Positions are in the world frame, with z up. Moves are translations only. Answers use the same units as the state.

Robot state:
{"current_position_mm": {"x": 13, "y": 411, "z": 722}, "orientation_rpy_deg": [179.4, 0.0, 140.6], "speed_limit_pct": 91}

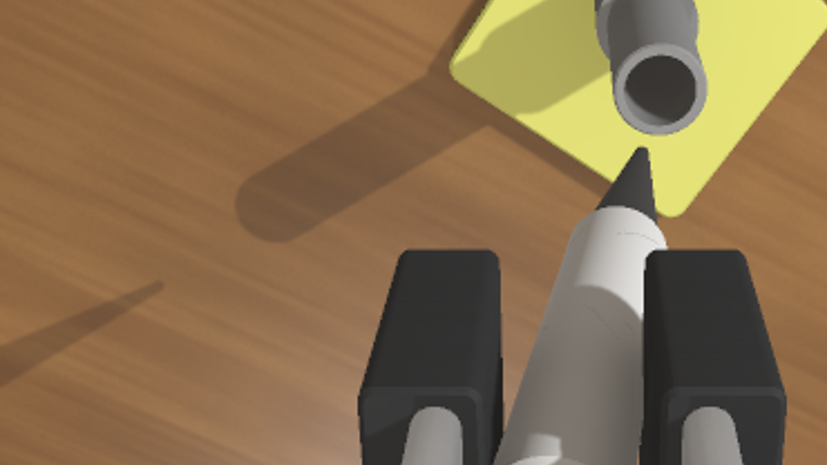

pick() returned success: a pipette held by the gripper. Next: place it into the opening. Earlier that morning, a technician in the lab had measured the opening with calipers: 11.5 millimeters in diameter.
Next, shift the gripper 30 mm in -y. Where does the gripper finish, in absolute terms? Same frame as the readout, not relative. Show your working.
Now at {"x": 13, "y": 411, "z": 722}
Move by {"x": 0, "y": -30, "z": 0}
x: 13 + 0 = 13
y: 411 - 30 = 381
z: 722 + 0 = 722
Answer: {"x": 13, "y": 381, "z": 722}
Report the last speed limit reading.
91%
